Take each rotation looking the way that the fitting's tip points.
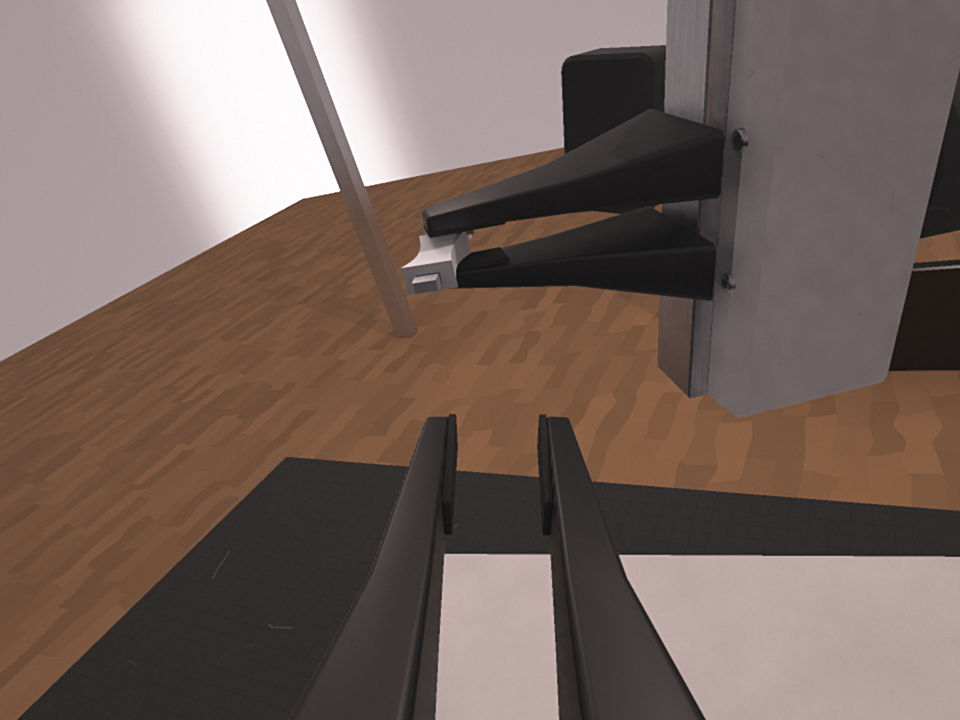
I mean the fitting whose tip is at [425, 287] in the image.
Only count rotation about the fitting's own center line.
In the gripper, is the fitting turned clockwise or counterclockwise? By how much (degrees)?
clockwise, 6 degrees
